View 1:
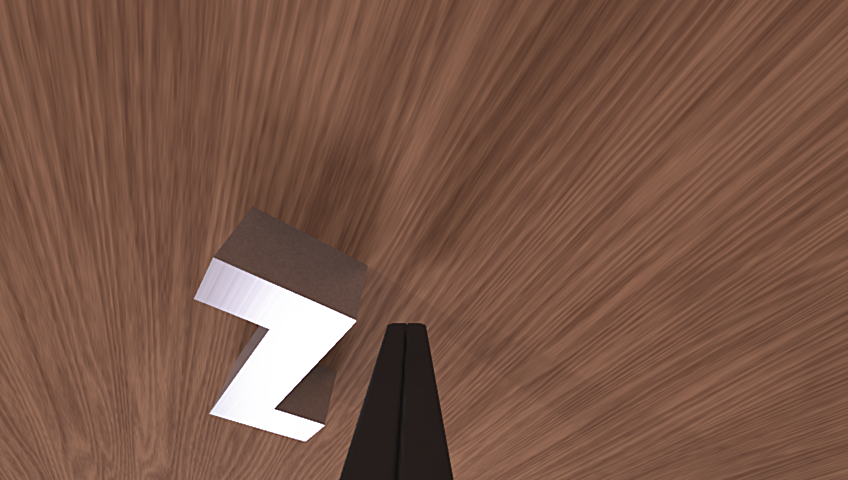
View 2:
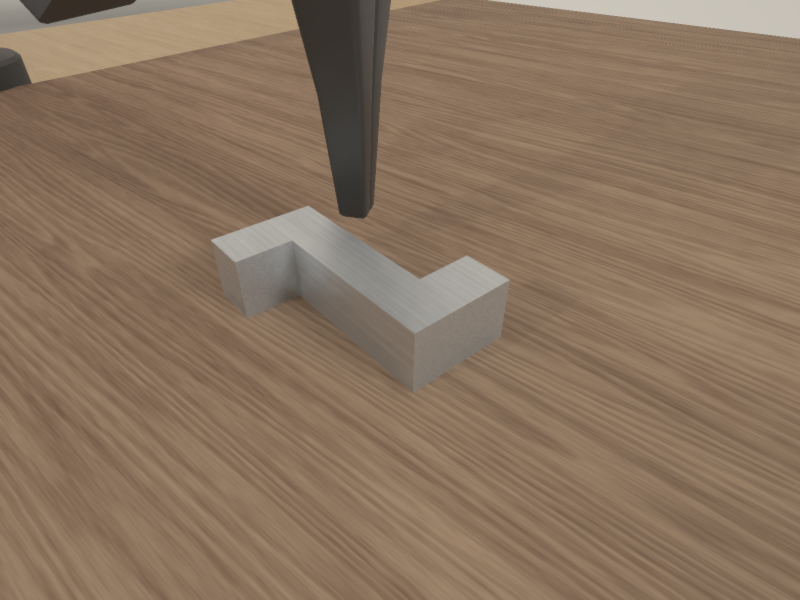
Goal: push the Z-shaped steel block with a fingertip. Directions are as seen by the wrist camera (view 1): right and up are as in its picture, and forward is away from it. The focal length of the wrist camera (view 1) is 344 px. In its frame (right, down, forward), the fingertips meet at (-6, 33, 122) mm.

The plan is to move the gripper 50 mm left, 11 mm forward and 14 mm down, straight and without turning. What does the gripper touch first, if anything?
The Z-shaped steel block
